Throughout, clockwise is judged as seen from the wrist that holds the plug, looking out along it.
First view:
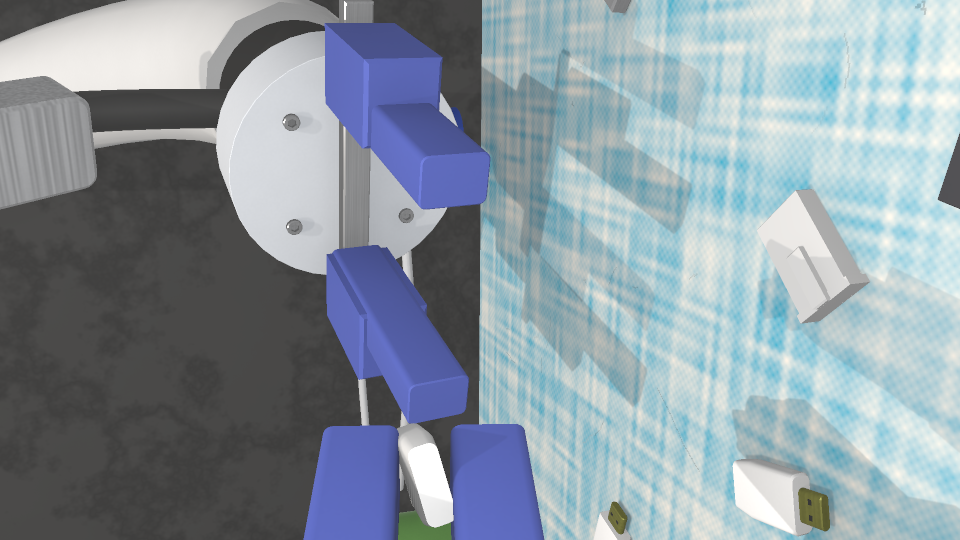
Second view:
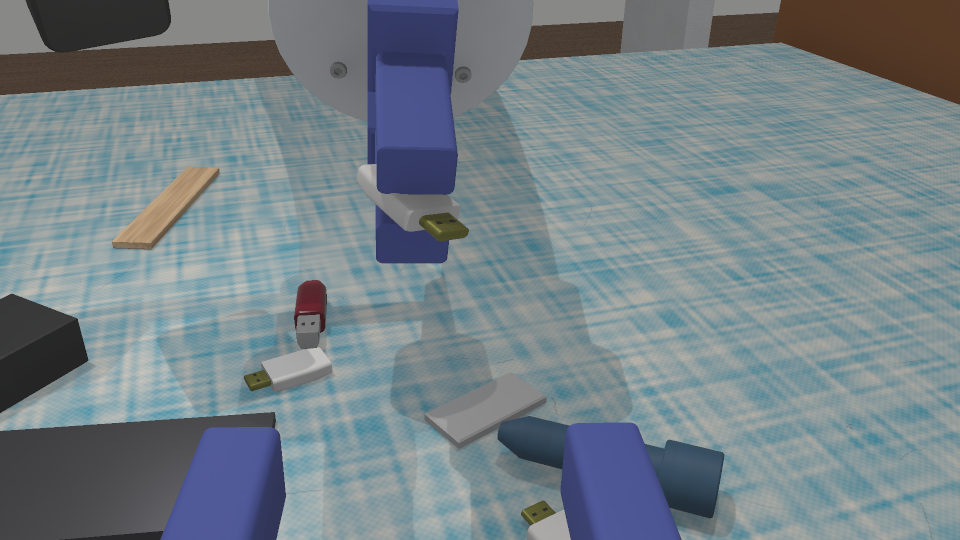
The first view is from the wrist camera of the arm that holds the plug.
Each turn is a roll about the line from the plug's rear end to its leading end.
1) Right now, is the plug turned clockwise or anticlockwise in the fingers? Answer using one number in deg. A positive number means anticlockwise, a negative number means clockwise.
17
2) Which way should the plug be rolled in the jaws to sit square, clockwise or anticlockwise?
Clockwise
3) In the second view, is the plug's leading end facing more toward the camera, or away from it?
Toward
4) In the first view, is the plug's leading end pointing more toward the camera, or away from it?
Away
